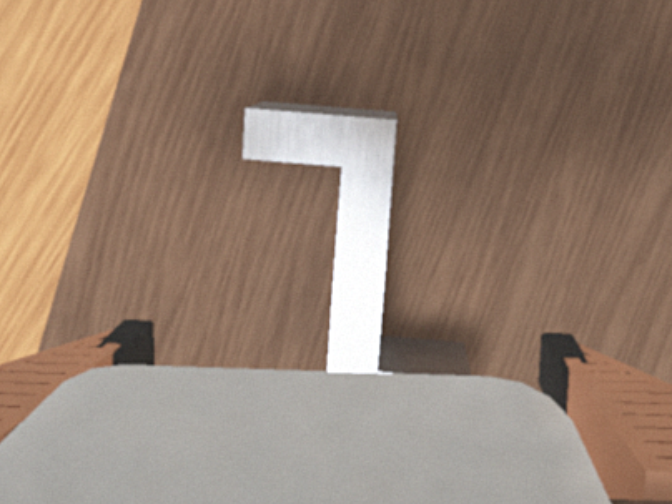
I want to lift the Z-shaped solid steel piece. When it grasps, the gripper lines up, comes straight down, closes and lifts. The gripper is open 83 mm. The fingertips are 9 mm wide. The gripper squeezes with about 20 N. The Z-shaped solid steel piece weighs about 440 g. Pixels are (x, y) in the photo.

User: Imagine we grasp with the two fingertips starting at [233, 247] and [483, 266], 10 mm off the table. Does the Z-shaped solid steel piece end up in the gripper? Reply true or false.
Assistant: true
